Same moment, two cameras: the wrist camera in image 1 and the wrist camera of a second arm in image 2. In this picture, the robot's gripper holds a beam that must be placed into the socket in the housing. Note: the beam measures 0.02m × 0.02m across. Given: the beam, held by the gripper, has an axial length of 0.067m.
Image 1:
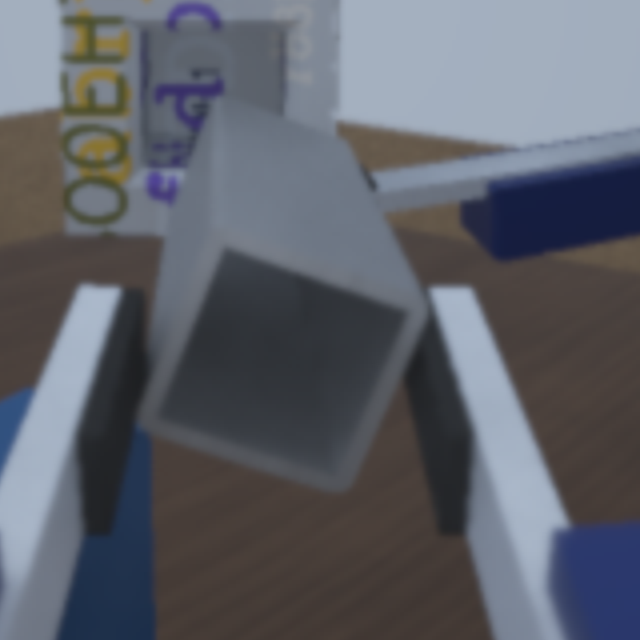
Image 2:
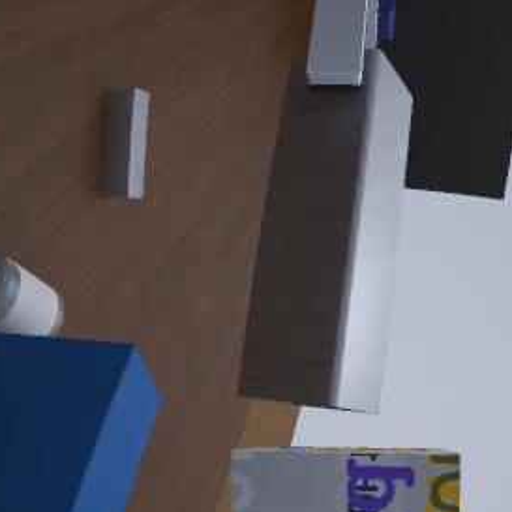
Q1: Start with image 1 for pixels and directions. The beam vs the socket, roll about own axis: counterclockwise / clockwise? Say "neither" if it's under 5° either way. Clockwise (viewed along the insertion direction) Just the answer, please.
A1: clockwise

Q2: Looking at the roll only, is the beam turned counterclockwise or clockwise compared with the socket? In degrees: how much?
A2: 21° clockwise

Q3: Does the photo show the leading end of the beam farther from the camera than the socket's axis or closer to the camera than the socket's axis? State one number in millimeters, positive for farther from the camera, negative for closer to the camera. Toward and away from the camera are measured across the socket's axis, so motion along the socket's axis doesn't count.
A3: 8.9

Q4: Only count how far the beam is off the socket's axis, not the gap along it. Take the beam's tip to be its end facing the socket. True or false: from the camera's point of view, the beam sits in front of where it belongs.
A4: False

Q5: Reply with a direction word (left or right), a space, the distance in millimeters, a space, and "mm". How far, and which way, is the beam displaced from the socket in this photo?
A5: right 6.7 mm

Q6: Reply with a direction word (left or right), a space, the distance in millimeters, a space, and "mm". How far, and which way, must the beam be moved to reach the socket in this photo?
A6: left 6.7 mm

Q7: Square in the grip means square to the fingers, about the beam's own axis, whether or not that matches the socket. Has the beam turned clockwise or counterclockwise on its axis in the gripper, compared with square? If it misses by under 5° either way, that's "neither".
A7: clockwise

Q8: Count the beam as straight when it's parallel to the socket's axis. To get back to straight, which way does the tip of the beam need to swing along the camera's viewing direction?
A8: Toward the camera

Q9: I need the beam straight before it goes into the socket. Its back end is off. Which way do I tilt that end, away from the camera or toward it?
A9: Away from the camera.

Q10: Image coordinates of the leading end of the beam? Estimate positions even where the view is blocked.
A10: (258, 183)

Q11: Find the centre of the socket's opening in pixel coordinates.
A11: (212, 105)

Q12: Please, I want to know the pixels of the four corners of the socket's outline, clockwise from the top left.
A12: (138, 33), (286, 34), (284, 174), (140, 173)

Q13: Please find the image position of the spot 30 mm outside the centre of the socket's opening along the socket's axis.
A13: (205, 174)

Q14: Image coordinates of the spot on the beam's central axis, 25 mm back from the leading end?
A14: (264, 232)

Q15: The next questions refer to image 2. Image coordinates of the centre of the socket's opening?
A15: (360, 449)

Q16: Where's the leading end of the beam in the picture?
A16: (309, 405)

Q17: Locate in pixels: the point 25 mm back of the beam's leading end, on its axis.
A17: (326, 272)

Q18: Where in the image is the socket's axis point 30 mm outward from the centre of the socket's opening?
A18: (362, 295)

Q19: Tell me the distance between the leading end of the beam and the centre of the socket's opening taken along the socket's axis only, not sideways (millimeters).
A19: 7.9

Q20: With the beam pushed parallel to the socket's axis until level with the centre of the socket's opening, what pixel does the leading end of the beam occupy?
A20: (309, 449)

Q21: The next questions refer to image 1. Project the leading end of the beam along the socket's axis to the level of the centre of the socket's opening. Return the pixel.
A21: (257, 165)

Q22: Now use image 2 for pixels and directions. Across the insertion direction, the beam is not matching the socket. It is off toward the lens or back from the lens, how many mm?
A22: Toward the lens, 5.6 mm.

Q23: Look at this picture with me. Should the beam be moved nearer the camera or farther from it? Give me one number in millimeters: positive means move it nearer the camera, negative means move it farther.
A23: -5.6 mm

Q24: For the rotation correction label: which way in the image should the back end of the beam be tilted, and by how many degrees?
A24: Left, 6°

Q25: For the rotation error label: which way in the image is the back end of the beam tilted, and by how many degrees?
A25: Right, 6°
